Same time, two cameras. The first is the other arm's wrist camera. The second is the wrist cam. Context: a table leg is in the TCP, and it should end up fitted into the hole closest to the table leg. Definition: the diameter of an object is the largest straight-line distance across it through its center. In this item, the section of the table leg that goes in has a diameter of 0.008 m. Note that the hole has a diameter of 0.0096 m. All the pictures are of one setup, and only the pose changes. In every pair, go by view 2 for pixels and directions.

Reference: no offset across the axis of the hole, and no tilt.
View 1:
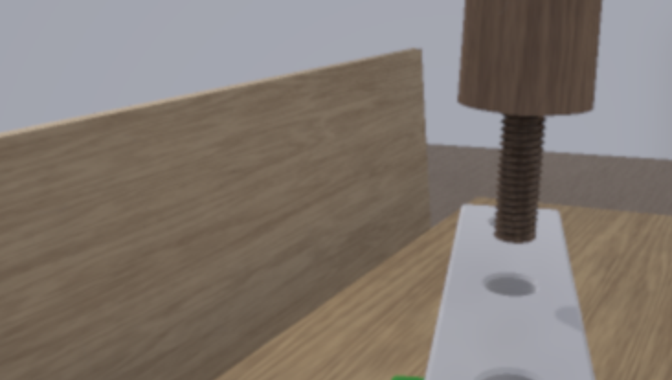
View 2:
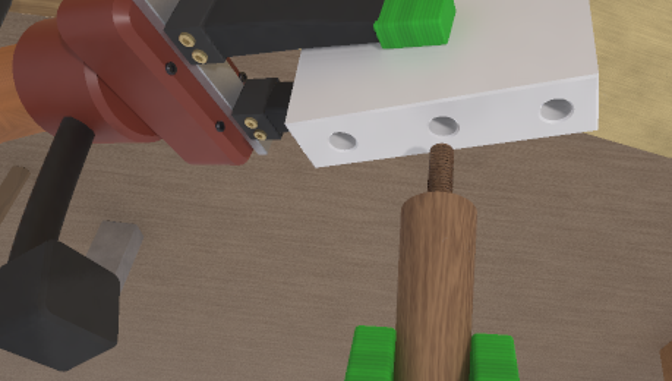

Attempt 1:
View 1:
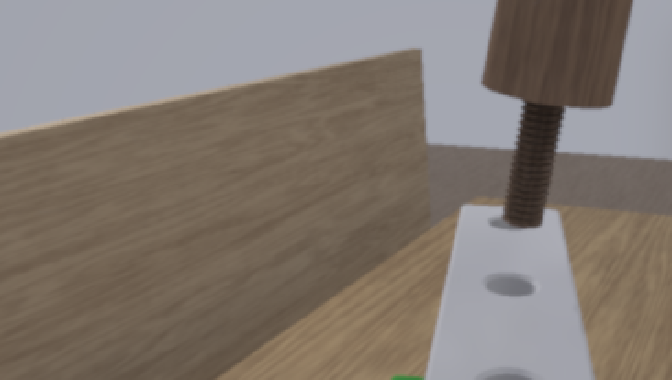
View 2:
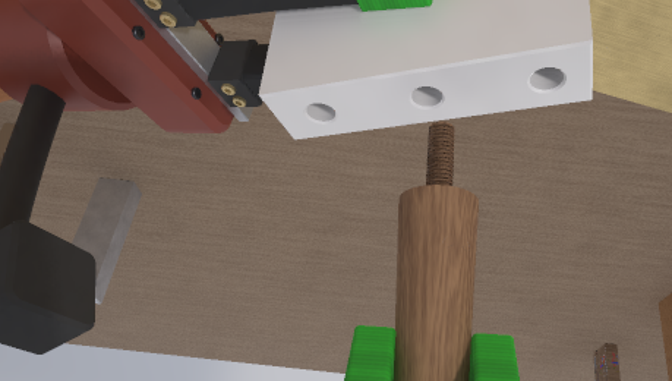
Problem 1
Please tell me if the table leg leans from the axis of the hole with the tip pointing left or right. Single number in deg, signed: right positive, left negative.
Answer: 0
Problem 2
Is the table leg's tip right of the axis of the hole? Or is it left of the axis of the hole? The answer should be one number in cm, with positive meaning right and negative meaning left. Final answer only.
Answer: 0.5
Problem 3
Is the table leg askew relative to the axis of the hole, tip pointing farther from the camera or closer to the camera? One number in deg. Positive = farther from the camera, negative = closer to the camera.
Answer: -6
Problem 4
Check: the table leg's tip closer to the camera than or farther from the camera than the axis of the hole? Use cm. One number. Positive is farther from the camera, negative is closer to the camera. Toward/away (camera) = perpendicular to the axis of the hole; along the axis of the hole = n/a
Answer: 0.0
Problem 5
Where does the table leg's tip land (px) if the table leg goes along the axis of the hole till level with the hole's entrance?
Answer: (443, 98)
